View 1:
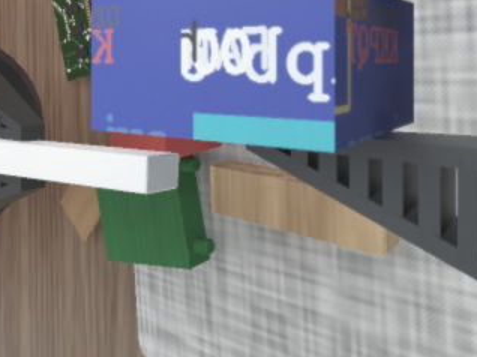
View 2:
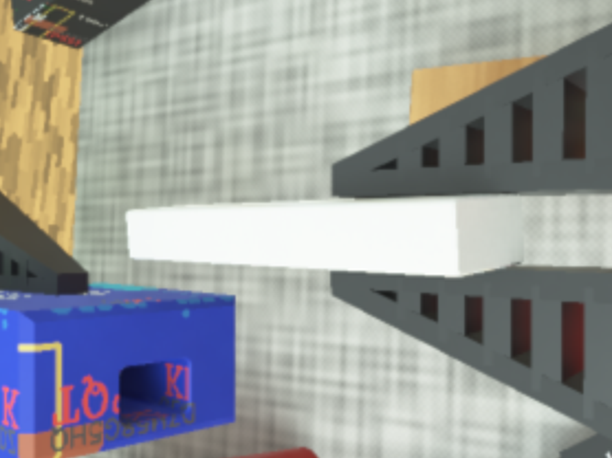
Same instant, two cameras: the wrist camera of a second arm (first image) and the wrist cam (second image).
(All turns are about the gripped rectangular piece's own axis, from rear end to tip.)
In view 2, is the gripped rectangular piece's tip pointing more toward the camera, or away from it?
away

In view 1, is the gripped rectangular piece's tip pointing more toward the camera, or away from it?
toward

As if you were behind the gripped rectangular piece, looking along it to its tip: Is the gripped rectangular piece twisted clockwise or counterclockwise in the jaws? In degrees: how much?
5 deg counterclockwise
